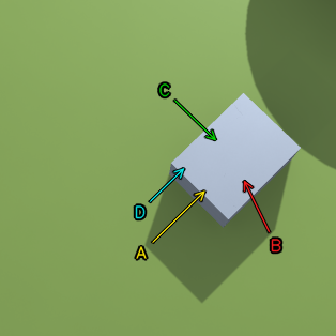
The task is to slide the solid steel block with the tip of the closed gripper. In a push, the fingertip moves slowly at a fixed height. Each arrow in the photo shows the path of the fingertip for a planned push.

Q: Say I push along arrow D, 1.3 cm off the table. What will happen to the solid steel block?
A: It slides, and turns clockwise by about 10° (seen from above).
